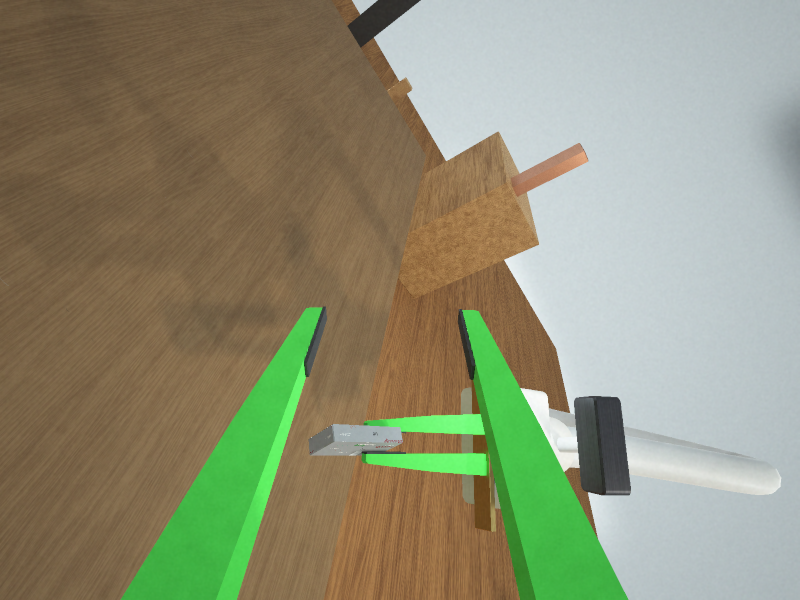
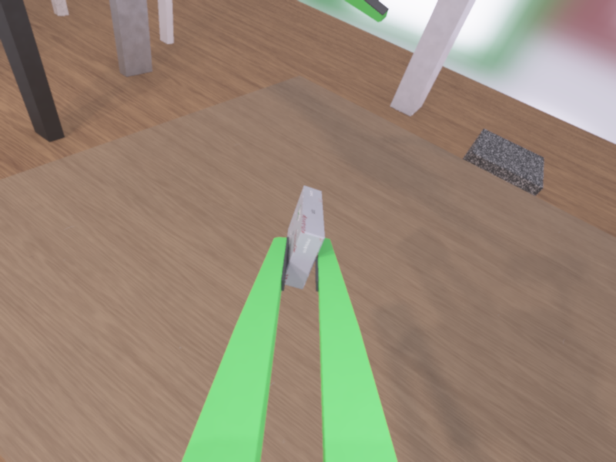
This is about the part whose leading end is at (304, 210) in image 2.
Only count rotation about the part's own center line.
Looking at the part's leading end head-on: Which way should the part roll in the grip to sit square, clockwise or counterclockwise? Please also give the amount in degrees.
18° clockwise

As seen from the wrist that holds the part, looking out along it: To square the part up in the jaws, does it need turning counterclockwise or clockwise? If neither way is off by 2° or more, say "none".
Counterclockwise

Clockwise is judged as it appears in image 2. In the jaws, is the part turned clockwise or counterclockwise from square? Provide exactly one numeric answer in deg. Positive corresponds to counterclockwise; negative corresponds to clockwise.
-18

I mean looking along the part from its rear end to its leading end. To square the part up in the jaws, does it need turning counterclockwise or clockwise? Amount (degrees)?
18° counterclockwise
